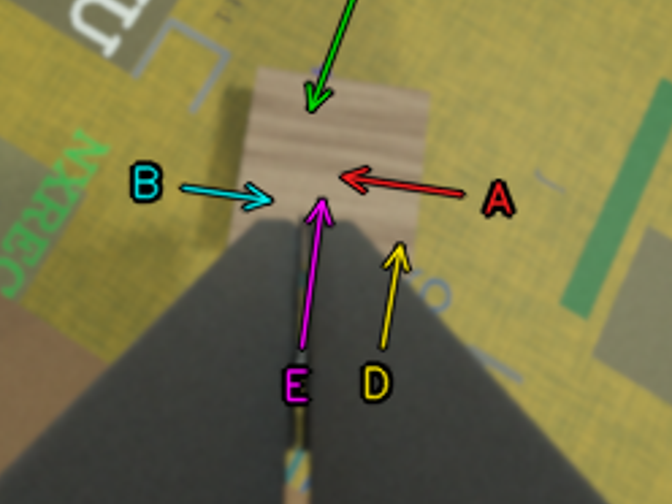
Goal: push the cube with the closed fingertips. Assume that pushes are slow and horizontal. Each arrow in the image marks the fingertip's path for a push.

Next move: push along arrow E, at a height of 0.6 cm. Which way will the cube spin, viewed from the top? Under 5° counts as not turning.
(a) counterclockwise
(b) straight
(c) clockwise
b
